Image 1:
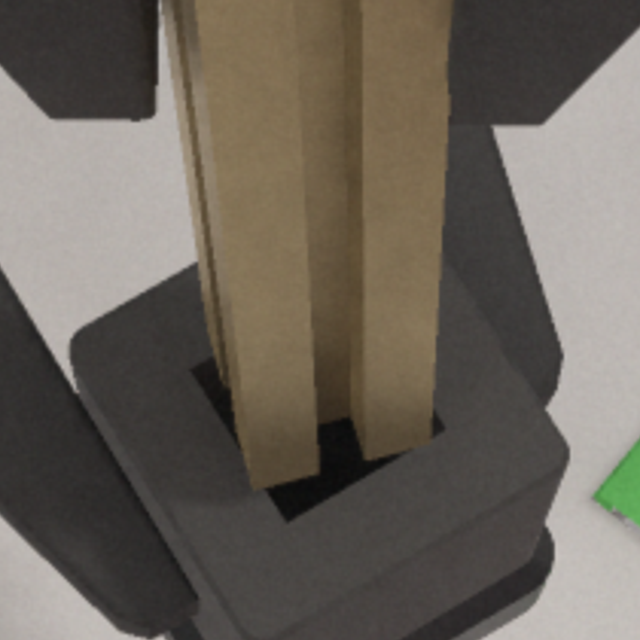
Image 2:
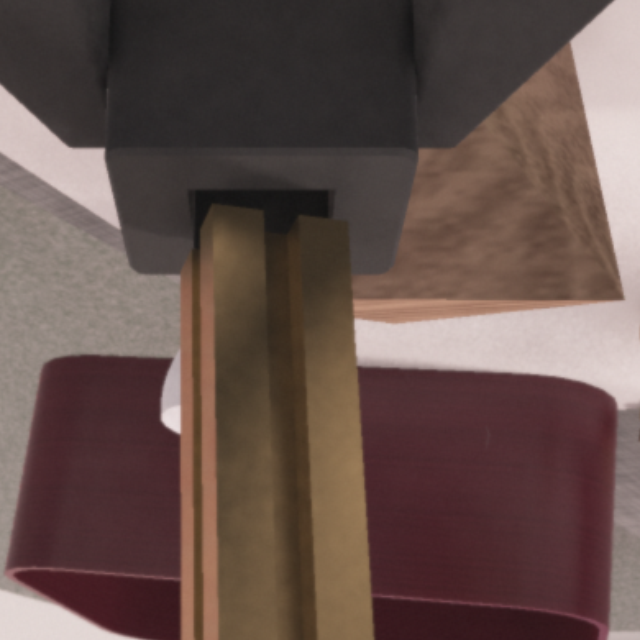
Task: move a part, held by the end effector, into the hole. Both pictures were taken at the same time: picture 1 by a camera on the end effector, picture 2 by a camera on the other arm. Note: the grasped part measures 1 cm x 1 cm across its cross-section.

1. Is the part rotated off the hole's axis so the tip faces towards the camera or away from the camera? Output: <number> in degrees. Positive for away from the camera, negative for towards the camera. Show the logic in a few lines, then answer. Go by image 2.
If it were straight, the part would be seen about 66° from end-on
It's seen about 60° from end-on
Its tail end leans 66 - 60 = 6° towards the camera, so its tip points away from the camera
Answer: 6
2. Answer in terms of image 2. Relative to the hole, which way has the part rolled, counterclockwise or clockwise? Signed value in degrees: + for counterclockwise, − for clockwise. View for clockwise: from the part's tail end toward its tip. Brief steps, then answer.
Across its tip, its midline runs from (195, 239) to (326, 255)
Matched to the hole, that would run from (193, 249) to (329, 245)
So it's rolled about 16° clockwise
Answer: -16
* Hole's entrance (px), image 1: (317, 399)
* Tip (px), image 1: (317, 386)
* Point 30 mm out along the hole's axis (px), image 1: (327, 194)
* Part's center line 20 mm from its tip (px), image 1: (309, 214)
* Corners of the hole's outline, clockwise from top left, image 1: (189, 369), (348, 277), (447, 429), (286, 523)
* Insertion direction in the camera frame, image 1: [0.00, 0.23, 0.97]
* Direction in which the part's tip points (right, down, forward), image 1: [0.04, 0.33, 0.94]
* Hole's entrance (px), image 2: (261, 221)
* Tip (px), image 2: (261, 247)
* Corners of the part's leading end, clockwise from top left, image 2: (212, 203), (348, 221), (305, 286), (180, 272)
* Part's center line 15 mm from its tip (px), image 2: (267, 435)
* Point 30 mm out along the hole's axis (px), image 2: (261, 627)
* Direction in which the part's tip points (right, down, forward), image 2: [-0.03, -0.91, 0.41]
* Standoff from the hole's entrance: 2.2 mm
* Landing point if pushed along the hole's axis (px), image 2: (261, 220)
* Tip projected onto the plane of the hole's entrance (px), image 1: (317, 398)
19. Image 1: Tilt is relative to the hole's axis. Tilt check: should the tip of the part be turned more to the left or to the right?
left
